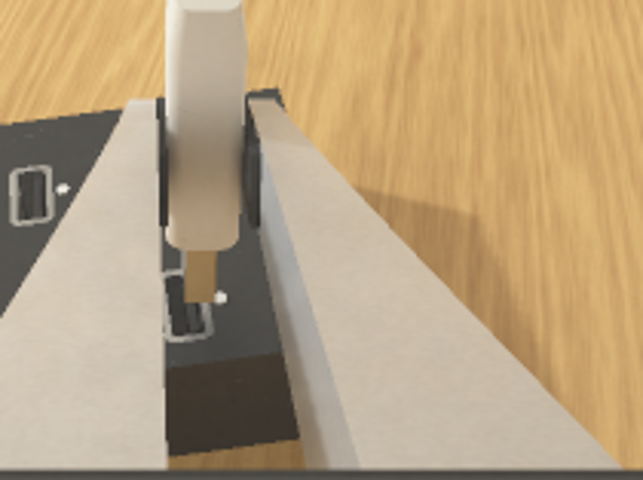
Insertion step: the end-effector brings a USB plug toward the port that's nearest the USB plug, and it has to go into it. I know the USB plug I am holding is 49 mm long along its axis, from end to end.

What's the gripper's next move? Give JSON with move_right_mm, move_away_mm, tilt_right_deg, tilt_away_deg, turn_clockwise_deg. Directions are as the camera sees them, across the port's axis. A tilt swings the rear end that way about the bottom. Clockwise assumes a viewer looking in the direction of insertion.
{"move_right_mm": -2.5, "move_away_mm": 1.4, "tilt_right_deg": -6, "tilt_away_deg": 0, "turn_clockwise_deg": -5}
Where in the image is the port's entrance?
(184, 304)
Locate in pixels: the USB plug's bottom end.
(198, 273)
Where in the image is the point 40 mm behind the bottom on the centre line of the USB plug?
(205, 40)
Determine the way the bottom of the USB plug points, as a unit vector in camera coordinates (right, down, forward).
[0.00, 0.83, 0.55]
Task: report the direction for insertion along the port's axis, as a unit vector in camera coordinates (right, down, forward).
[0.10, 0.83, 0.55]
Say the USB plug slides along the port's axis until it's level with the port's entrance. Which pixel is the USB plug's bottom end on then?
(202, 309)
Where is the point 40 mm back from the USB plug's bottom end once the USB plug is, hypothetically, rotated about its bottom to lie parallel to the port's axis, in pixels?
(174, 42)
